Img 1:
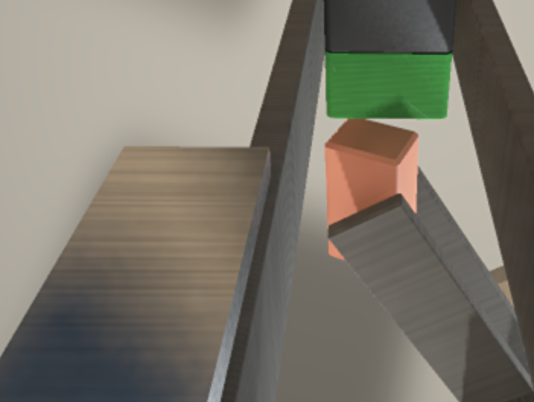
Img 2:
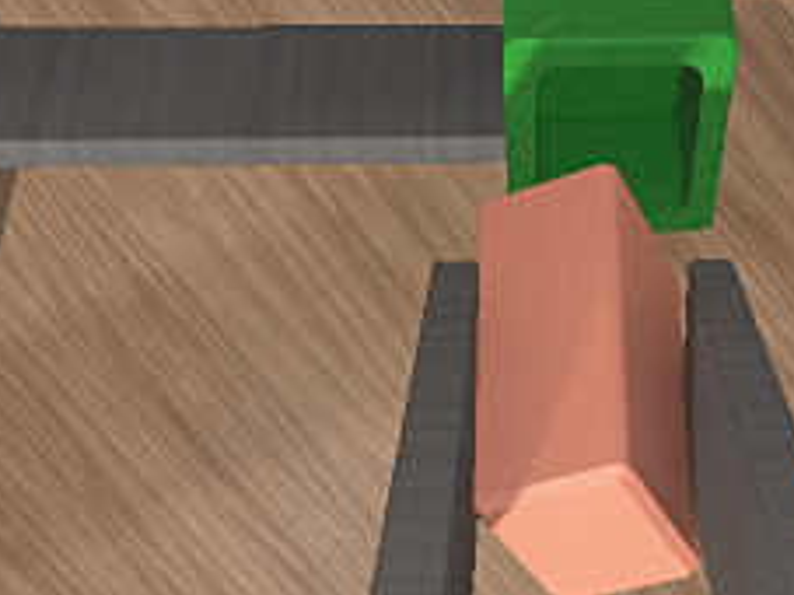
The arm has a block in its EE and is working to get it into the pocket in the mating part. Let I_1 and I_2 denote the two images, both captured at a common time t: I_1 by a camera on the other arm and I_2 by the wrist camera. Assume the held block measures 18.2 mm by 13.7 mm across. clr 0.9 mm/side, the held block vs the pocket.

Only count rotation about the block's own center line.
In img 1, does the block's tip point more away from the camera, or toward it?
toward
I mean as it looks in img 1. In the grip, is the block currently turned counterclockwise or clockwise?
clockwise
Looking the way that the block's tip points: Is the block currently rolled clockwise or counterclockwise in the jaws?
counterclockwise
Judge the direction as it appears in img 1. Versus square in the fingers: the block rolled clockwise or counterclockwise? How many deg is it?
clockwise, 25 degrees
